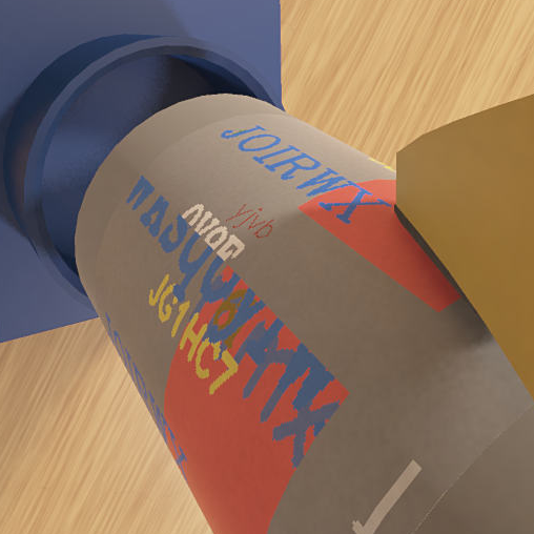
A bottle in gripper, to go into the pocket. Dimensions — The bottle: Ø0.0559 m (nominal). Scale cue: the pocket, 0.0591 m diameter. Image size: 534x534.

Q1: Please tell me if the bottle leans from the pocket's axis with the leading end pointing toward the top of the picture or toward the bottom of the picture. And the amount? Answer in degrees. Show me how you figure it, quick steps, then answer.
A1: Leading end at [203, 219]
50 mm back along its center line: [354, 370]
If it were straight, that would be at [358, 321]
The difference has a component of 51.5 px toward the bottom of the picture
At about 6.39 px/mm, that's 51.5 / 6.39 = 8.1 mm
Its back end leans asin(8.1 / 50) = 9° that way, so its leading end points toward the top of the picture
So: 9° up
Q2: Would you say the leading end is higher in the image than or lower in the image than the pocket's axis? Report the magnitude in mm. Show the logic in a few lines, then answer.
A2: Leading end at [203, 219], pocket at [174, 185]
Gap along the axis ≈ 14.1 mm
Pushed straight in, it lands at [176, 202]
Its miss has a component of 17.5 px toward the bottom of the picture
Scale that way ≈ 4.19 px/mm
Offset = 17.5 / 4.19 = 4.2 mm
So: 4.2 mm lower
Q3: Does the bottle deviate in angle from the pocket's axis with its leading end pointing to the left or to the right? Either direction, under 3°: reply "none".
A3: none
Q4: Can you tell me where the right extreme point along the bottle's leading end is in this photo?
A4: [304, 203]
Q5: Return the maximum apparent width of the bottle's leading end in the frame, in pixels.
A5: 247
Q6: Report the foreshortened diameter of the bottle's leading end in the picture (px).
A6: 196
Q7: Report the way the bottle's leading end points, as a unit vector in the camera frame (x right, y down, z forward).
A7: [-0.45, -0.36, 0.82]
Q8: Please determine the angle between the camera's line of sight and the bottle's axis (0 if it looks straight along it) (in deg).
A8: 38
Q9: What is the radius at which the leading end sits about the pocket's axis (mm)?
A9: 4.2
